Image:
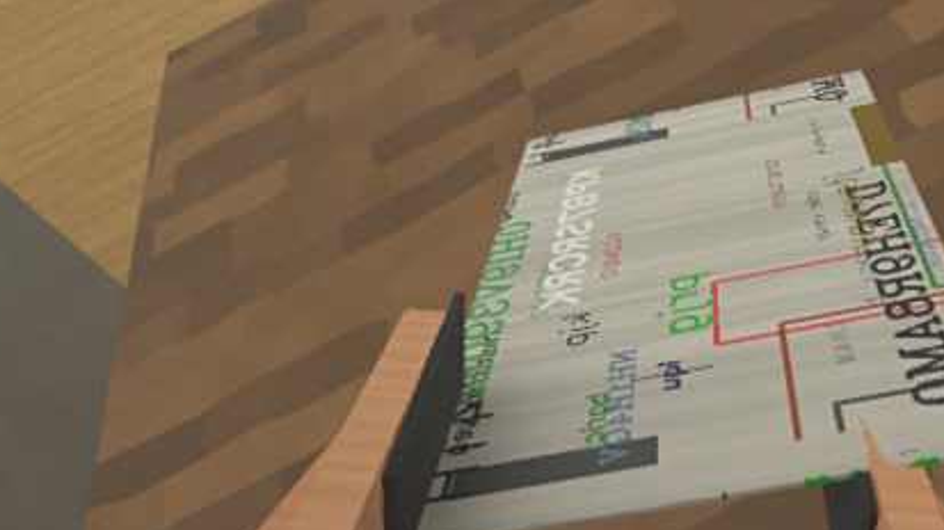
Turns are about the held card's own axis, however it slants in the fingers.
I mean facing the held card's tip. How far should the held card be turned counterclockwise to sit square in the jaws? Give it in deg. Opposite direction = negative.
17

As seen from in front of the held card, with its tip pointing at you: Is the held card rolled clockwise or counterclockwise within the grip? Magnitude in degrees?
clockwise, 17°
